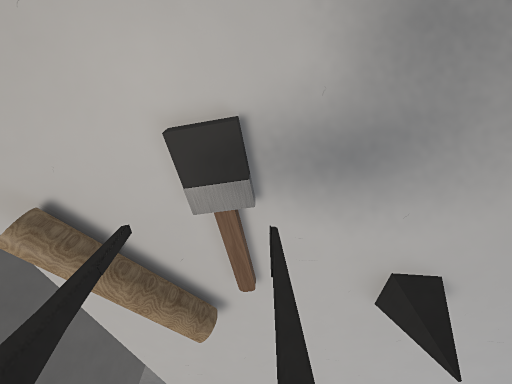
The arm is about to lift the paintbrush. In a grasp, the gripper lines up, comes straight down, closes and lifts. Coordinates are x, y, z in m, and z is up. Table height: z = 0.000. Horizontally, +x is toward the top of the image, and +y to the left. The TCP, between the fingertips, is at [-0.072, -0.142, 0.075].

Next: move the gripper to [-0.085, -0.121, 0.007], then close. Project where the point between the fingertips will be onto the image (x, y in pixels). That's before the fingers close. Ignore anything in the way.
[194, 185]

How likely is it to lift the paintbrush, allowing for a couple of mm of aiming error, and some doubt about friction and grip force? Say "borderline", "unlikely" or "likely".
unlikely
